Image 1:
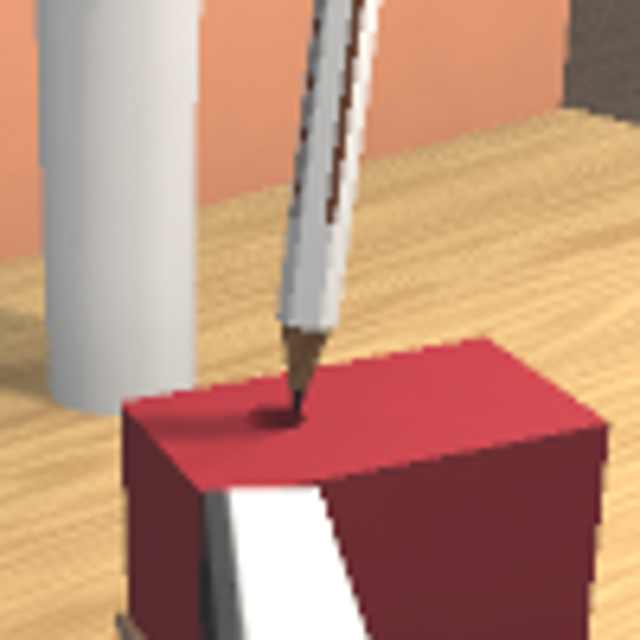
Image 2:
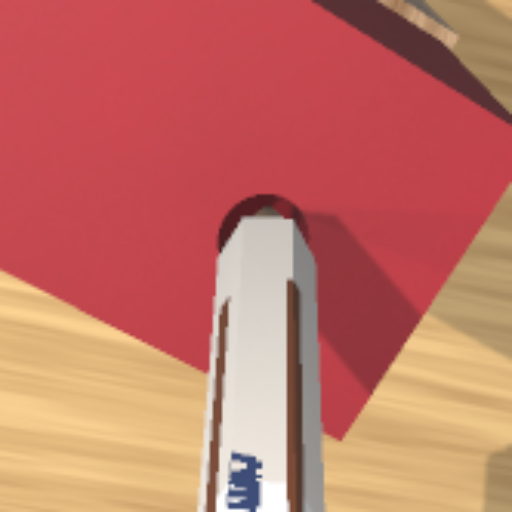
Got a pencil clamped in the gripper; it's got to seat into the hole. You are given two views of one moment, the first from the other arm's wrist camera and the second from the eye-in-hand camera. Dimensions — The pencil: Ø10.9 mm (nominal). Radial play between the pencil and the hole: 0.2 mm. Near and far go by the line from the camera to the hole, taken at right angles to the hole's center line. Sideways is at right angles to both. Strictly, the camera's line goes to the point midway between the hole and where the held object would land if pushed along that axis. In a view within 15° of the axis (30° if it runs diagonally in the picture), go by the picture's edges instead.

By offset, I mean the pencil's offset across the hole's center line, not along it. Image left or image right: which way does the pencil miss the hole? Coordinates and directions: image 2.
Image right
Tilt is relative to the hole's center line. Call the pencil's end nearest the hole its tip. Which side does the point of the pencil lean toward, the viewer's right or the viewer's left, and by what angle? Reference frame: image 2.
The viewer's right, 9.3°
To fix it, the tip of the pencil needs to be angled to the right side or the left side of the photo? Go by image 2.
It needs to be angled to the left side.
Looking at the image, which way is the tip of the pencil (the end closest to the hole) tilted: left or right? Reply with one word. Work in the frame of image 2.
right
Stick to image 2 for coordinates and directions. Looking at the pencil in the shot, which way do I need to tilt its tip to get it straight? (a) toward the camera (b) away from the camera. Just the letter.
a
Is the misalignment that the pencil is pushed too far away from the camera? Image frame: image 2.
No
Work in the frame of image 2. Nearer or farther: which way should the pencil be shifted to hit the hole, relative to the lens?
Farther
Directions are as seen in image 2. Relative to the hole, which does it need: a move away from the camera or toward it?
away
